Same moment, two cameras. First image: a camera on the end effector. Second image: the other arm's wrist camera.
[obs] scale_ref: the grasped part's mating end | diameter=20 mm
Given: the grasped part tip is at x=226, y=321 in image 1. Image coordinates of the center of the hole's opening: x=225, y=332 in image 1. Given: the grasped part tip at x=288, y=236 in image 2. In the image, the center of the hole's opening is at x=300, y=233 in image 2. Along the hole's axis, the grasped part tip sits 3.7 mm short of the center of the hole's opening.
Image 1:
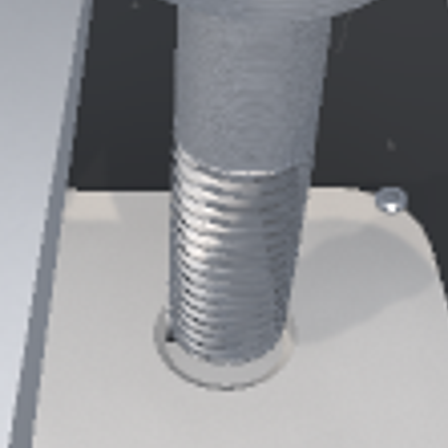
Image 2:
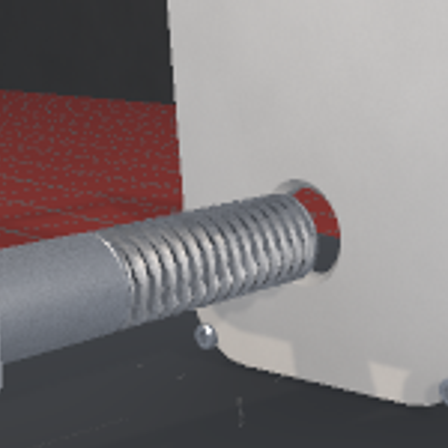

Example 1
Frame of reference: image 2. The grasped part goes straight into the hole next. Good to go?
Yes. It's lined up and straight, so guide it straight in.
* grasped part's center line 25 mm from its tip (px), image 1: x=235, y=232
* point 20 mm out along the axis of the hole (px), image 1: x=231, y=267
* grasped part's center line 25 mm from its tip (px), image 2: x=197, y=258
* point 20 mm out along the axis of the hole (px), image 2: x=231, y=249
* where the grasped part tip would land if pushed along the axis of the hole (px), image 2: x=300, y=233
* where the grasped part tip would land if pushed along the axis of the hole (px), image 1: x=225, y=332
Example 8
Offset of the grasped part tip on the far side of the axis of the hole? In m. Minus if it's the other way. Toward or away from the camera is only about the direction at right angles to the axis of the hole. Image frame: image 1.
0.0000
